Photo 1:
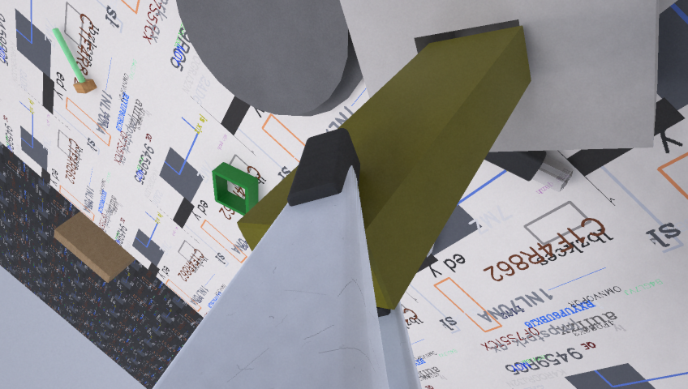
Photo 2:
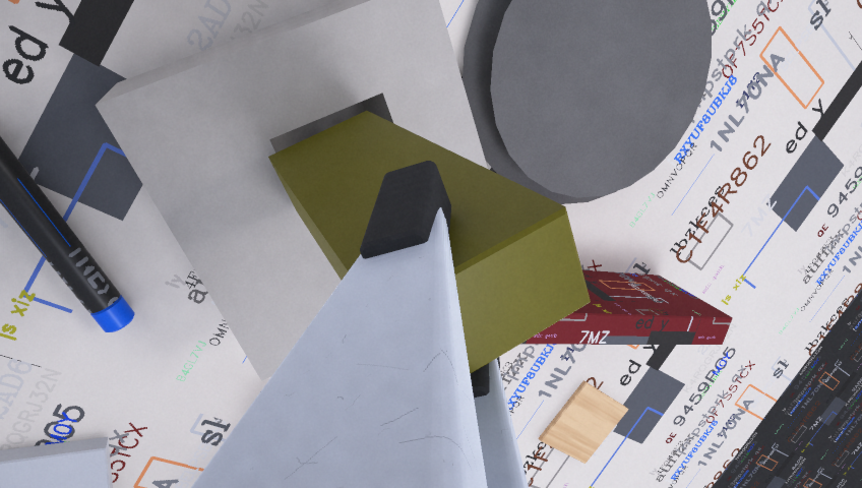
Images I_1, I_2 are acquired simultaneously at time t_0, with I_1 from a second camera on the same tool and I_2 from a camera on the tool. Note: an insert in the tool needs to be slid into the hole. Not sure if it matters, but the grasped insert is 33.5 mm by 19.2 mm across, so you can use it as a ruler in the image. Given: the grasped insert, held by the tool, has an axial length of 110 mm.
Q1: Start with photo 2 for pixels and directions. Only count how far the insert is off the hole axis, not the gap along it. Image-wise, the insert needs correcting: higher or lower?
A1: Higher

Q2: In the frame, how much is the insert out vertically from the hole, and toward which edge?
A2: 2 mm, toward the bottom edge

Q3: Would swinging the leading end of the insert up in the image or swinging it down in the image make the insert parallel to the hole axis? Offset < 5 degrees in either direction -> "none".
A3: none

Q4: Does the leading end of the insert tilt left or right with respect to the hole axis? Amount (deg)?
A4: Left, 2.0 degrees

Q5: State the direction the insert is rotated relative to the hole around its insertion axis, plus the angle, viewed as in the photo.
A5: counterclockwise, 1.8°

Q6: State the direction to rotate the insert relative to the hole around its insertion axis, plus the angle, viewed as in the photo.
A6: clockwise, 1.8°
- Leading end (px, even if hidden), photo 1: (479, 60)
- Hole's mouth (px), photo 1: (468, 61)
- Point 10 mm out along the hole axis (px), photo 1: (460, 72)
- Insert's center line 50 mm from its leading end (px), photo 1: (424, 127)
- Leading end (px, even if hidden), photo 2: (330, 160)
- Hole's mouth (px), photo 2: (341, 150)
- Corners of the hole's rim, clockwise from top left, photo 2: (269, 139), (382, 92), (407, 160), (301, 207)
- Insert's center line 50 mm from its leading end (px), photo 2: (378, 203)
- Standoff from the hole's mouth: 3 mm
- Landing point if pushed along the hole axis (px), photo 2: (329, 158)
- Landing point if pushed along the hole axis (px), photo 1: (481, 57)
